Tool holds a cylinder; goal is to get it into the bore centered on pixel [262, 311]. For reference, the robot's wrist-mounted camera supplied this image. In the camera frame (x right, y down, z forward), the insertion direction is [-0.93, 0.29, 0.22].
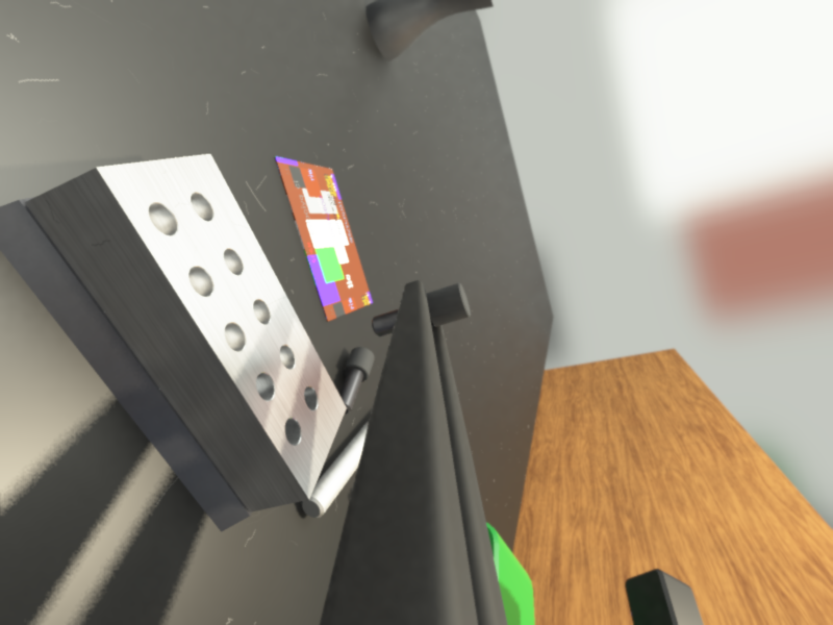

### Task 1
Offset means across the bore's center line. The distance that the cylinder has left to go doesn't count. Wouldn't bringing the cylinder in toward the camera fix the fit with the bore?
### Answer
Yes

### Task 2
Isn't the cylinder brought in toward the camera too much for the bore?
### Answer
No
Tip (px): x=374, y=327
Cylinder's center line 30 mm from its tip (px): x=445, y=305
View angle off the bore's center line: 57.7°
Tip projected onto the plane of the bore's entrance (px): x=320, y=344
